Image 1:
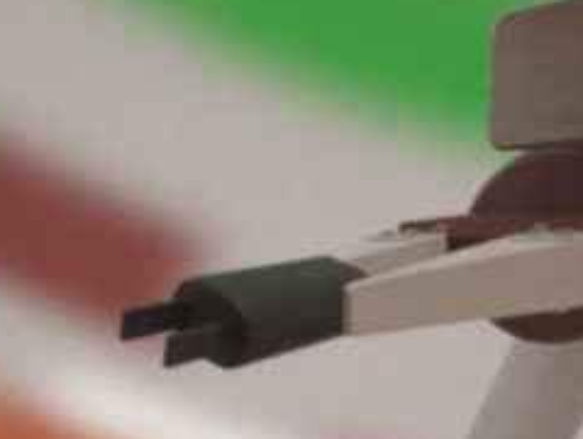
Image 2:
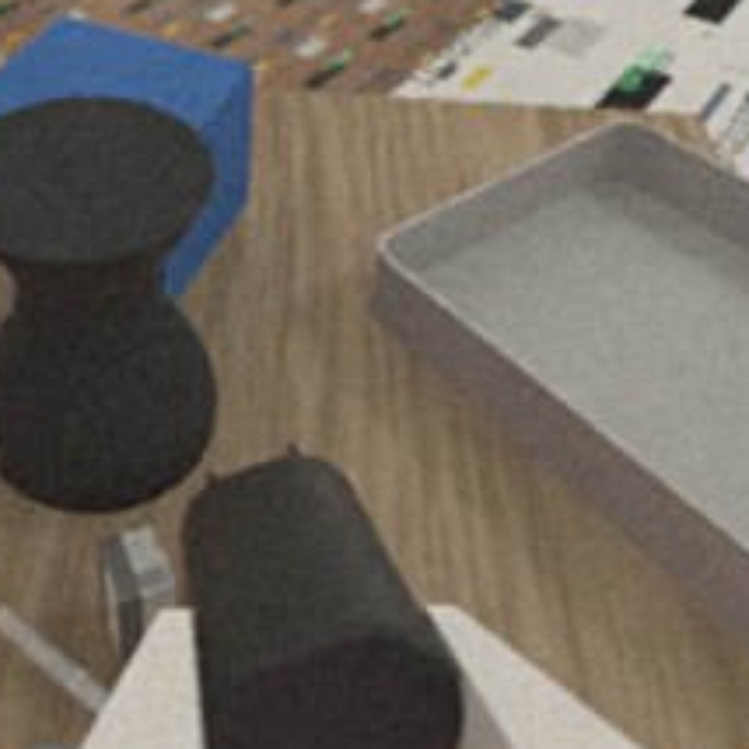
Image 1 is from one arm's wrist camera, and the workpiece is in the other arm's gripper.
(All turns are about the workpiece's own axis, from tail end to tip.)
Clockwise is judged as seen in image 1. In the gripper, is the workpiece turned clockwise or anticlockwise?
clockwise
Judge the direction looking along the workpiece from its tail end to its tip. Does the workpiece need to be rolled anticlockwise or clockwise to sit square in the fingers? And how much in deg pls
18 deg clockwise
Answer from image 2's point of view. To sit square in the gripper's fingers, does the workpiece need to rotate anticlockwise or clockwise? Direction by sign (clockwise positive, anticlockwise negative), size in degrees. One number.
+18
